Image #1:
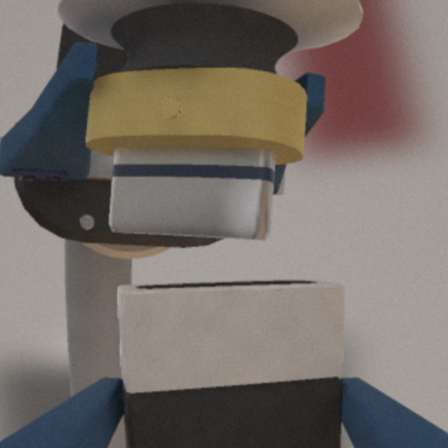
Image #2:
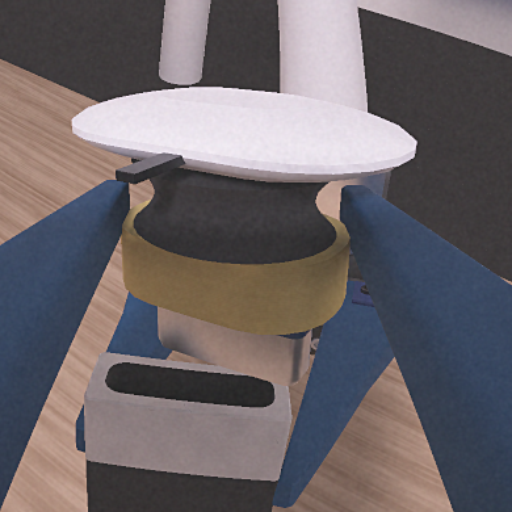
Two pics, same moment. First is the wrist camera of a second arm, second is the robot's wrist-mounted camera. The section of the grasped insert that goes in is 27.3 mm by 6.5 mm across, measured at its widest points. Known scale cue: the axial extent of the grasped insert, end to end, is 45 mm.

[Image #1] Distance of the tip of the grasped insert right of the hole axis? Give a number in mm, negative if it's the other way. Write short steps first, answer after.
Tip at [187, 235], hole at [228, 283]
Gap along the axis ≈ 8.2 mm
Pushed straight in, it lands at [188, 284]
Its miss has a component of 40.1 px left
Scale that way ≈ 6.0 px/mm
Offset = 40.1 / 6.0 = 6.7 mm
Answer: -6.7
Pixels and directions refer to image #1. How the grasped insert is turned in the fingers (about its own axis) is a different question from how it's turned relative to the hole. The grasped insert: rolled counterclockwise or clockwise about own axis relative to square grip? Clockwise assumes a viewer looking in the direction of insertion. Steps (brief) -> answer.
Across its tip, its midline runs from [116, 232] to [264, 240]
Square in the fingers, that would run from [108, 230] to [261, 241]
So it's rolled about 28° clockwise
Answer: clockwise
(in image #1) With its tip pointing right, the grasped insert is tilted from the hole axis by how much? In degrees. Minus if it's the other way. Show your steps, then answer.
Tip at [187, 235]
30 mm back along its center line: [200, 63]
If it were straight, that would be at [185, 62]
The difference has a component of 15.7 px right
At about 5.91 px/mm, that's 15.7 / 5.91 = 2.7 mm
Its back end leans asin(2.7 / 30) = 5° that way, so its tip points left
Answer: -5
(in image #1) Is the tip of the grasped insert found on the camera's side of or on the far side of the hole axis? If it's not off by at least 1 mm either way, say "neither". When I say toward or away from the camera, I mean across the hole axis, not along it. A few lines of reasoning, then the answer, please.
Image #1: tip at [187, 235], hole at [228, 283]
Image #2: tip at [230, 357], hole at [190, 385]
Let g be the gap along the axis, d the offset away from image #1's camera, and s the offset to the right in image #1
s ≈ -6.7 mm
In image #1 it looks 8.2 mm out along the axis: 1.0 g + 0.07 d = 8.2
In image #2 it looks 5.4 mm out along the axis: 0.8 g - 0.58 d + 0.13 s = 5.4
Solving: g = 8.2 mm, d = 0.5 mm
Answer: neither
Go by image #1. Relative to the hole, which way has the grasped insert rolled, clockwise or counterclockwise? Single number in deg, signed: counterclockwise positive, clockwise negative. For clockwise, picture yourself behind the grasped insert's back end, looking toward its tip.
-28
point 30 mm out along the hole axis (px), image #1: [225, 106]
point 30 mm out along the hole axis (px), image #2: [205, 234]
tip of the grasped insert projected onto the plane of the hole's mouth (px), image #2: [225, 395]
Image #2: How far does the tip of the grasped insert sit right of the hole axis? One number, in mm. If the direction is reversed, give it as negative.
+6.5
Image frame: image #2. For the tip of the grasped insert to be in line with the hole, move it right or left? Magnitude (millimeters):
left, 6.5 mm
